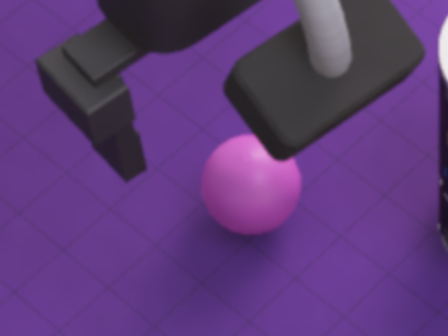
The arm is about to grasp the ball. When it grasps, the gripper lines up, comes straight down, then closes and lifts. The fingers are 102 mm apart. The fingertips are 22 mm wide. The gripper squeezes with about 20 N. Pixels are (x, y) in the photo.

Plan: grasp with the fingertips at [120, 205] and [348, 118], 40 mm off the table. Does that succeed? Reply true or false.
false
